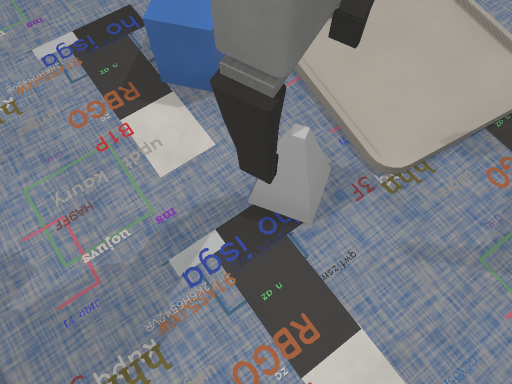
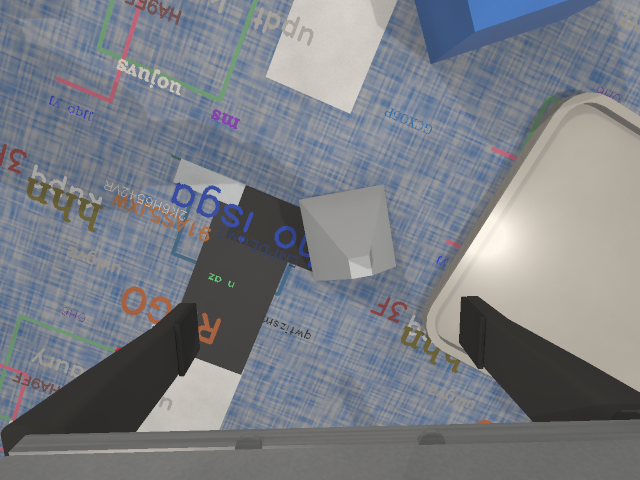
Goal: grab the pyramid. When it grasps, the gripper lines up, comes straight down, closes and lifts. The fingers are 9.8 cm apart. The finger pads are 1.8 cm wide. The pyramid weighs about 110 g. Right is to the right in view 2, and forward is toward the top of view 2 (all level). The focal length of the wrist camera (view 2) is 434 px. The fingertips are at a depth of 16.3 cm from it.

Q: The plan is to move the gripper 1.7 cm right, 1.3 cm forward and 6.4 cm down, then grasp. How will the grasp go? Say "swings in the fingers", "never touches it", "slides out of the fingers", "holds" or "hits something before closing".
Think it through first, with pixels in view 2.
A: Open fingertips: (263, 253) and (454, 248)
Their height above the table: 8.2 cm
Way in: clear.
The fingers overlap it by 0.5 cm from their tips.
Width at the pads: 1.4 cm
Once gripped, the pads press on it about 15° from head-on.
Weight: about 110 g
Center of mass: (351, 241), 0.3 cm horizontally from the middle of where it's gripped
The pads can hold that.
Answer: holds
